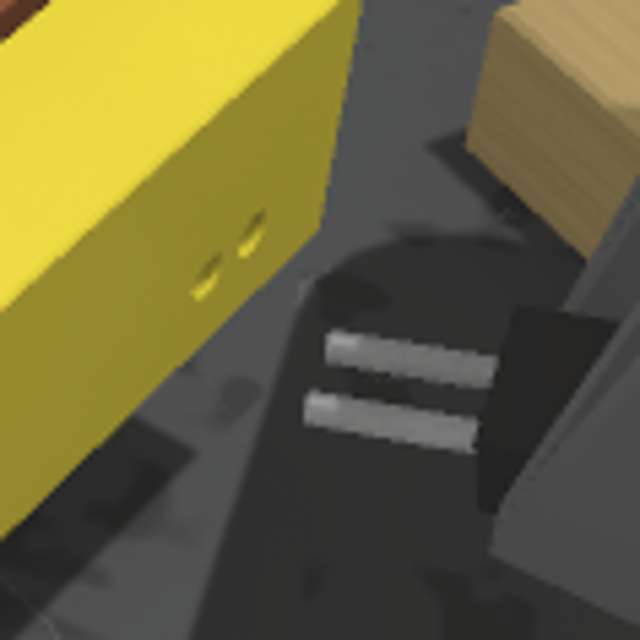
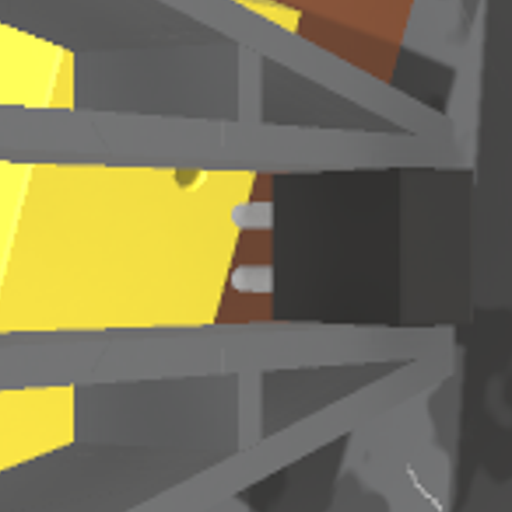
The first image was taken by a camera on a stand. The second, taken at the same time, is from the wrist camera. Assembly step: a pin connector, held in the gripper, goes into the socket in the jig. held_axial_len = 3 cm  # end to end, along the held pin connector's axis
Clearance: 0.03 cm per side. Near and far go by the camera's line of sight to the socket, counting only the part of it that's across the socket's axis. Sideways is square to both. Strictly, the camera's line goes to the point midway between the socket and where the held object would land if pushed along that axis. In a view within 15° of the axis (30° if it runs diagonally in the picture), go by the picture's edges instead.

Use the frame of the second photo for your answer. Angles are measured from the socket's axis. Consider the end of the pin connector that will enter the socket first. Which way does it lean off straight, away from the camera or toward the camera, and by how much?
Away from the camera, 14°

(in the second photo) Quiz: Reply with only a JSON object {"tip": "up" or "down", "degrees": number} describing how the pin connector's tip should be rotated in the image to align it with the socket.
{"tip": "up", "degrees": 14}

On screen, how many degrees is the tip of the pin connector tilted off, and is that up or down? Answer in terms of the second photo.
14°, down

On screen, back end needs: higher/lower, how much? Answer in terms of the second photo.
Lower, 14°

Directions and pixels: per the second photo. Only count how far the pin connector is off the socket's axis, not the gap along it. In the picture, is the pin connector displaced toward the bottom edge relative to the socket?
Yes

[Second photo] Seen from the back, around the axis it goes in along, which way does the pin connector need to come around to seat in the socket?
Clockwise

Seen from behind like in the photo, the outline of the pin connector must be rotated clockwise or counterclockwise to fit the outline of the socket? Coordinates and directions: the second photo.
clockwise
